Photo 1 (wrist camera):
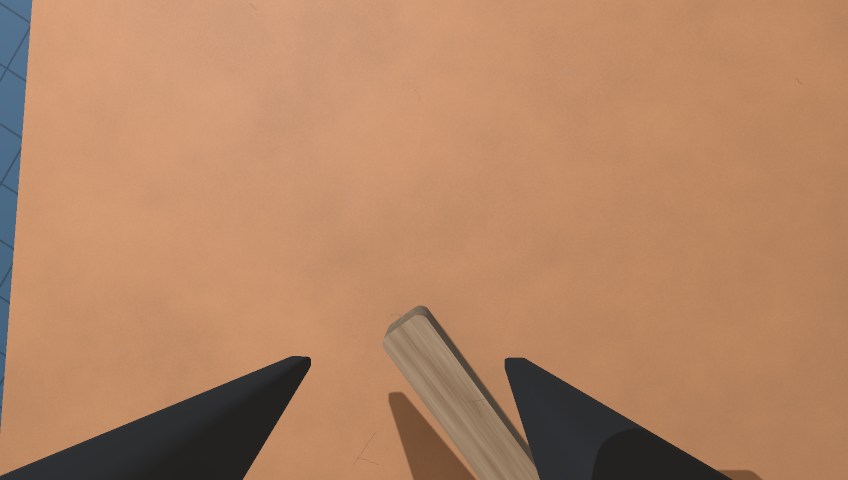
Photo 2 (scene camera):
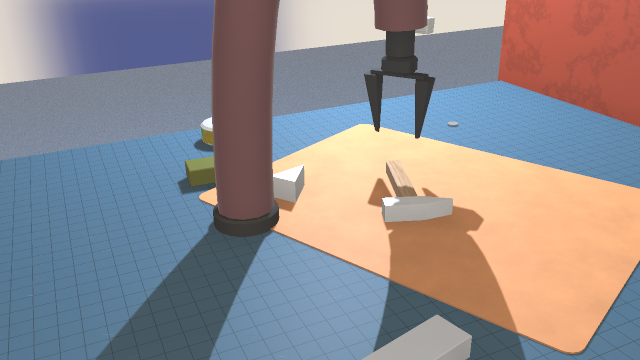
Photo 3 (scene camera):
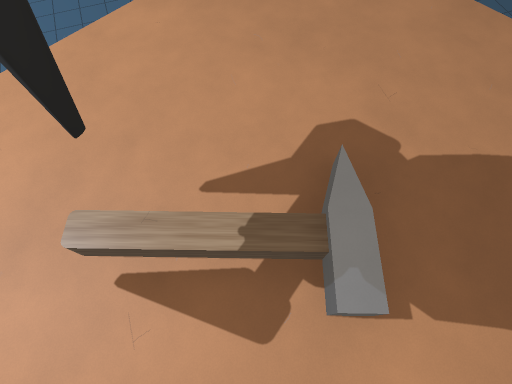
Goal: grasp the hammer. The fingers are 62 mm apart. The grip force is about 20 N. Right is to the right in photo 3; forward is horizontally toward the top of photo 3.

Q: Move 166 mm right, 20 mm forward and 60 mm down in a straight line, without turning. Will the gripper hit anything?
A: Yes.
